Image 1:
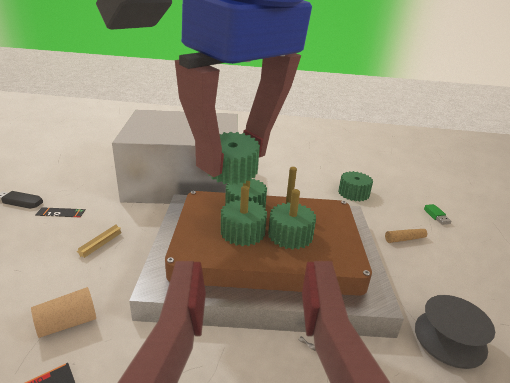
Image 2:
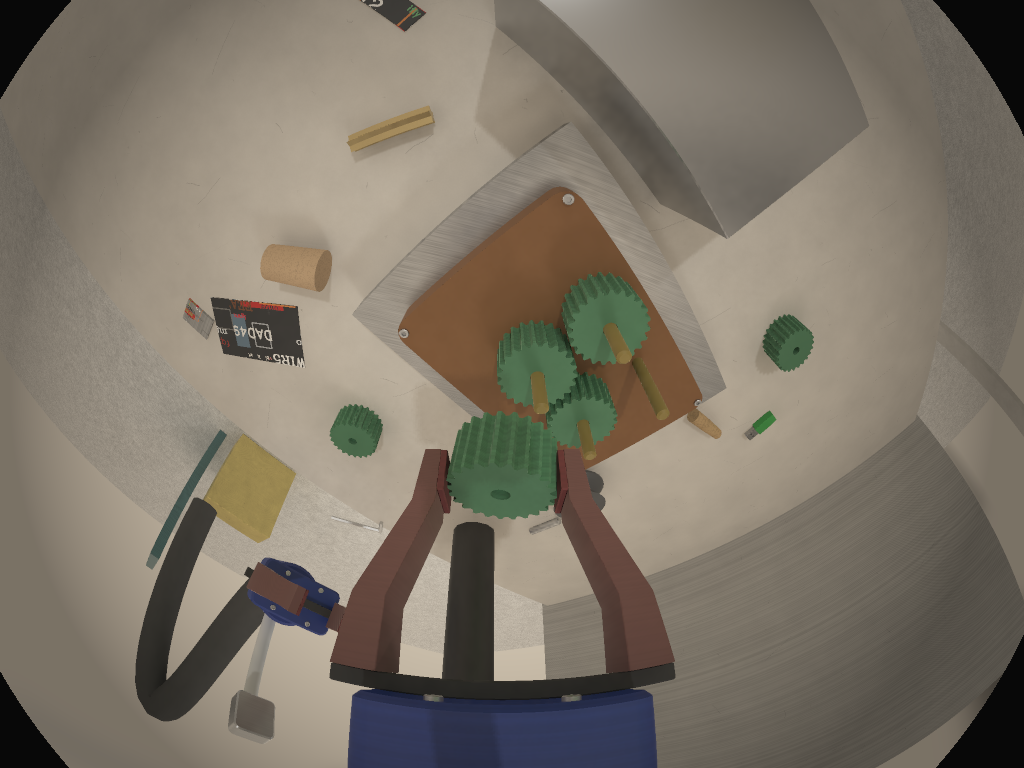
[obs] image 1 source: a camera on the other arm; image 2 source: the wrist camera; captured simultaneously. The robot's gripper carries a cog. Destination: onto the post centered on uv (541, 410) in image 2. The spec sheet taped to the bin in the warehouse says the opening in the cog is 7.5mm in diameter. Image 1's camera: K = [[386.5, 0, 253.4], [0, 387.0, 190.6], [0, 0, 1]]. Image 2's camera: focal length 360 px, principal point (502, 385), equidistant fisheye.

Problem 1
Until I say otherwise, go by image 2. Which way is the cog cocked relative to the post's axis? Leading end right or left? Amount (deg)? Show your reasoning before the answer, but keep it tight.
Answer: Leading end at (506, 445)
20 mm back along its center line: (501, 487)
If it were straight, that would be at (507, 485)
The difference has a component of 6.2 px left
At about 2.72 px/mm, that's 6.2 / 2.72 = 2.3 mm
Its back end leans asin(2.3 / 20) = 7° that way, so its leading end points right
Final answer: Right, 7°
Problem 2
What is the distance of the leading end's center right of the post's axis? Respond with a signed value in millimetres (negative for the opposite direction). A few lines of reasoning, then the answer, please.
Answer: Leading end at (506, 445), post at (541, 410)
Gap along the axis ≈ 21.8 mm
Pushed straight on, it lands at (506, 409)
Its miss has a component of 35.3 px left
Scale that way ≈ 2.23 px/mm
Offset = 35.3 / 2.23 = 15.8 mm
Final answer: -15.8
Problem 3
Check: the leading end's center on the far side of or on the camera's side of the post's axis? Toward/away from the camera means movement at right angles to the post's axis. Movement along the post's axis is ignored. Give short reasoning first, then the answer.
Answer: Image 2: leading end at (506, 445), post at (541, 410)
Image 1: leading end at (232, 169), post at (245, 187)
Let g be the gap along the axis, d the offset away from image 2's camera, and s the offset to the right in image 2
s ≈ -15.8 mm
In image 2 it looks 12.5 mm out along the axis: 0.67 g + 0.74 d + 0.05 s = 12.5
In image 1 it looks 13.3 mm out along the axis: 0.87 g - 0.29 d + 0.39 s = 13.3
Solving: g = 21.8 mm, d = -1.8 mm
Final answer: Camera's side
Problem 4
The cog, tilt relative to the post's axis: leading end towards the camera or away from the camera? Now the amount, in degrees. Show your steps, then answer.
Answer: Leading end at (506, 445)
20 mm back along its center line: (501, 487)
If it were straight, that would be at (507, 485)
The difference has a component of 2.5 px away from the camera
At about 1.59 px/mm, that's 2.5 / 1.59 = 1.6 mm
Its back end leans asin(1.6 / 20) = 5° that way, so its leading end points towards the camera
Final answer: Towards, 5°
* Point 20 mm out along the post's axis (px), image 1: (246, 166)
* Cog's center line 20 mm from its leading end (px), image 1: (232, 148)
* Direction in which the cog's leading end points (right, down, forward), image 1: [-0.05, 0.79, 0.61]
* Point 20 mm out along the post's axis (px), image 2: (545, 442)
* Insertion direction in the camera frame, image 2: [0.00, -0.62, 0.79]
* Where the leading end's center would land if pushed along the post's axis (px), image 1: (231, 193)
